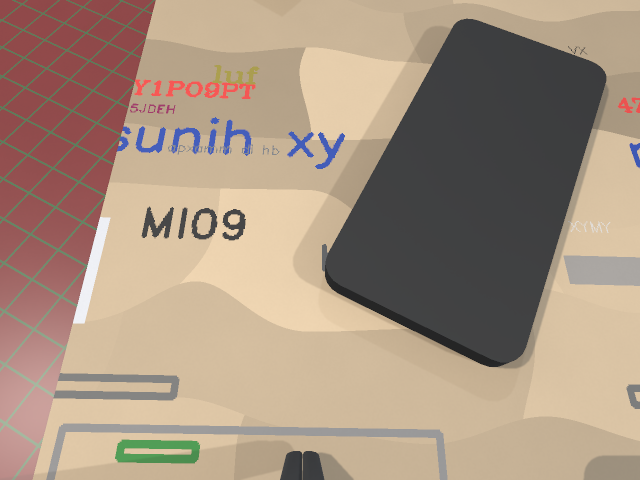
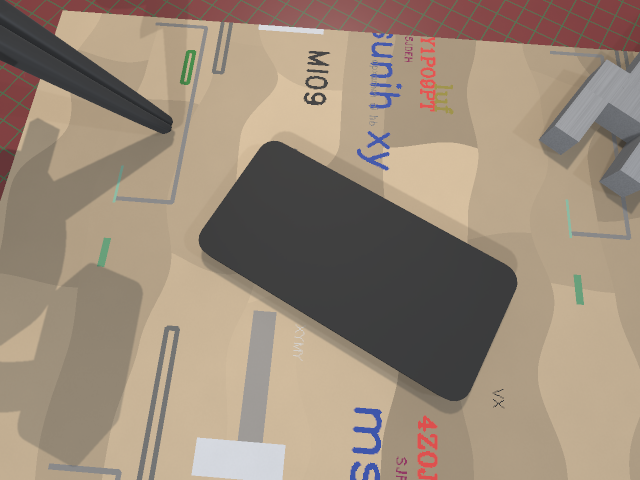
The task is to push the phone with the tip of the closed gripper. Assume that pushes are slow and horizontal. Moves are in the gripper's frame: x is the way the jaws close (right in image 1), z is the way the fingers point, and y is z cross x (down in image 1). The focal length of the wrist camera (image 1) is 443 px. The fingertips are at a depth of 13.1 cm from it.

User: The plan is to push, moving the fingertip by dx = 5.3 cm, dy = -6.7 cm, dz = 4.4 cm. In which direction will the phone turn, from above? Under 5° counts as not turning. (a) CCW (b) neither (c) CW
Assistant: b

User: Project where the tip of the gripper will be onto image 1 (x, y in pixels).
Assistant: [445, 223]

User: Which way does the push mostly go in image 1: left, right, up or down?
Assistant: up

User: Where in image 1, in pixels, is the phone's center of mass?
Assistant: [479, 163]

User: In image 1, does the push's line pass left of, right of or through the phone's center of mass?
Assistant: Through it
